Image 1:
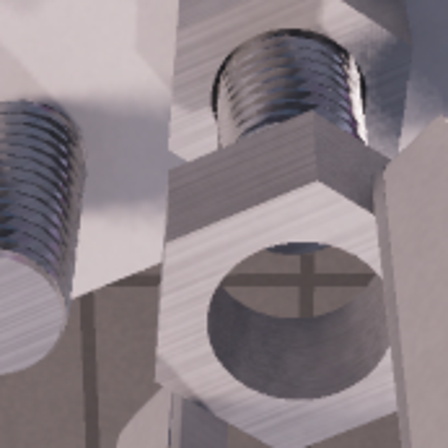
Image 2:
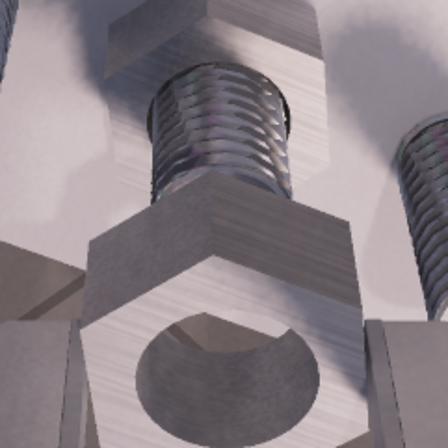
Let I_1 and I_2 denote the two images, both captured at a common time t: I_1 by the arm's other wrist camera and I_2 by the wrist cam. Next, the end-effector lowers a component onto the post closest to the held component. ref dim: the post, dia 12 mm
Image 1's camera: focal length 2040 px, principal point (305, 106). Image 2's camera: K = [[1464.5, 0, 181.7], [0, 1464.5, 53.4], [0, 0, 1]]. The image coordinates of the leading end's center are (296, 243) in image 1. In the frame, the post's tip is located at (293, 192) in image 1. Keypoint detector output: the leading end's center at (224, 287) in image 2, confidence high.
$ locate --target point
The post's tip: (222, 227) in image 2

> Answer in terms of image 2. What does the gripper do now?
It's lined up and straight, so push it straight on.
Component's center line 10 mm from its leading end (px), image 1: (300, 320)
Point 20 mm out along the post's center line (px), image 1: (301, 343)
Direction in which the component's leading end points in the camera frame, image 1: [-0.04, -0.46, 0.89]
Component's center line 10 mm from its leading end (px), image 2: (227, 379)
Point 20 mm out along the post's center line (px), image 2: (229, 405)
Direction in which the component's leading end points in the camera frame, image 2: [0.01, -0.50, 0.87]
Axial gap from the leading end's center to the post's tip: 7.4 mm
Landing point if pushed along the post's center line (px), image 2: (222, 228)
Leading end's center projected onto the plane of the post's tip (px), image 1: (293, 192)
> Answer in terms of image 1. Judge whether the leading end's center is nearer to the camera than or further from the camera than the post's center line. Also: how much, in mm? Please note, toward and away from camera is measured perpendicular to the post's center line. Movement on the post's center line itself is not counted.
0.0 mm
